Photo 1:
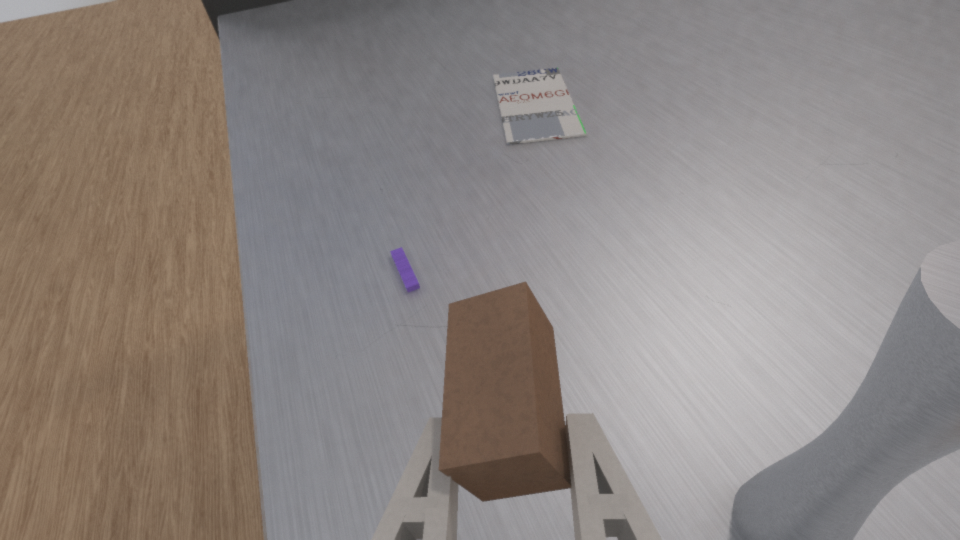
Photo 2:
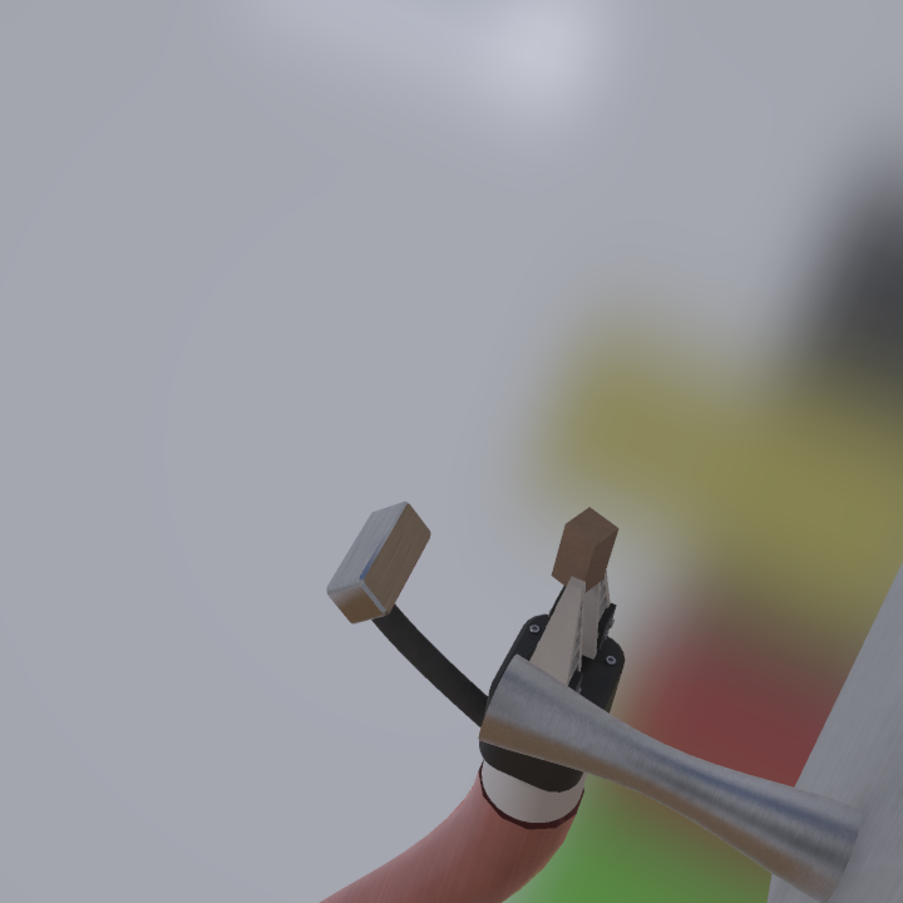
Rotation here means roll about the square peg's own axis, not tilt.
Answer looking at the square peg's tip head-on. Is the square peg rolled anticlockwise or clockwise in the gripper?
Clockwise
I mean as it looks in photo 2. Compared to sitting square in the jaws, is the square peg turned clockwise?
Yes
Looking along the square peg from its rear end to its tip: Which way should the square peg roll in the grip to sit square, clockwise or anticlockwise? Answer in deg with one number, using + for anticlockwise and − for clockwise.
-20
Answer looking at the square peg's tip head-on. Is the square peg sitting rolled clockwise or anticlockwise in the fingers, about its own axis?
Clockwise
